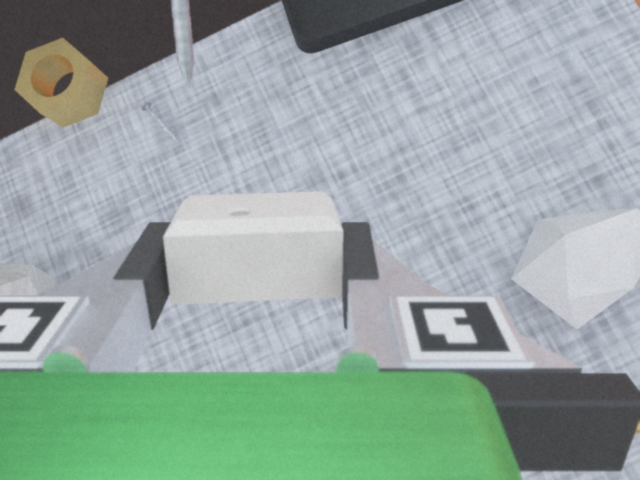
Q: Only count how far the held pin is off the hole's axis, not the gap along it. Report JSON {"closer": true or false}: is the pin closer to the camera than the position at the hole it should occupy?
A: {"closer": true}
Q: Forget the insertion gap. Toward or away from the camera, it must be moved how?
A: Away from the camera
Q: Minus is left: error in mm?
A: -7.4 mm
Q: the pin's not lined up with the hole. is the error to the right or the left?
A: to the left
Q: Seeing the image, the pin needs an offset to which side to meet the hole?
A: The right
